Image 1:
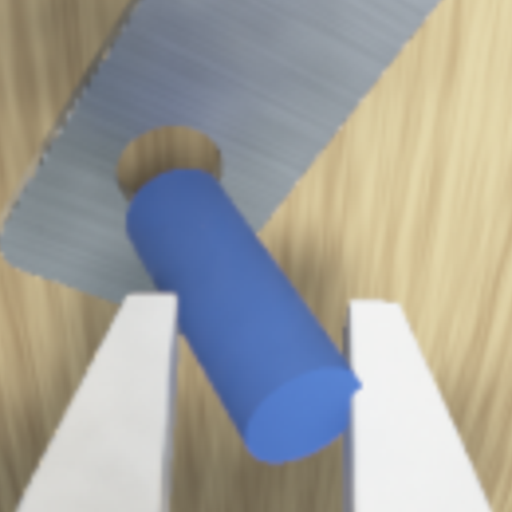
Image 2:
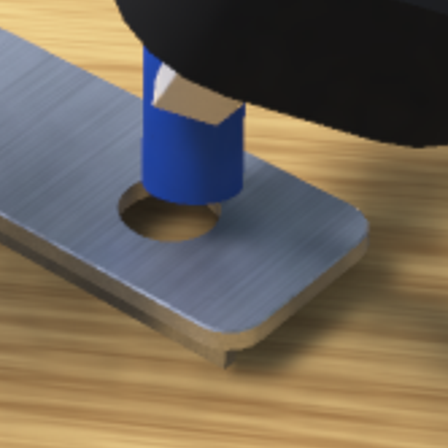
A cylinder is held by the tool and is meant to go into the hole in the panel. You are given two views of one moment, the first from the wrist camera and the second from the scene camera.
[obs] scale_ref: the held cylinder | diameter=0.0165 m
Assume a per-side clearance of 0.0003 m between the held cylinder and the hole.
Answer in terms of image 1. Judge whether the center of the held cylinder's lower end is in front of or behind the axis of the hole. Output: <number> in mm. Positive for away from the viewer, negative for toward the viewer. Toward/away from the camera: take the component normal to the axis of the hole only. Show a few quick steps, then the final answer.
Image 1: leading end at (175, 213), hole at (169, 171)
Image 2: leading end at (192, 182), hole at (169, 208)
Let g be the gap along the axis, d the offset away from image 1's camera, and s the offset to the right in image 1
s ≈ -0.5 mm
In image 1 it looks 6.6 mm out along the axis: 0.59 g + 0.81 d = 6.6
In image 2 it looks 4.3 mm out along the axis: 0.77 g + 0.02 d + 0.64 s = 4.3
Solving: g = 5.9 mm, d = 3.9 mm
Final answer: +3.9
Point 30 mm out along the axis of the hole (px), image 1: (198, 300)
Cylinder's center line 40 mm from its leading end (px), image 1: (289, 391)
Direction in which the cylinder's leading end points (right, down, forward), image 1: [-0.42, -0.61, 0.67]
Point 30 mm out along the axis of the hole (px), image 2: (168, 65)
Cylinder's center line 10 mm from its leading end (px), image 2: (193, 127)
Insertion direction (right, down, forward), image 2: [0.10, 0.84, 0.54]
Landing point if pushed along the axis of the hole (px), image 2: (192, 210)
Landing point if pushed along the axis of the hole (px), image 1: (170, 190)
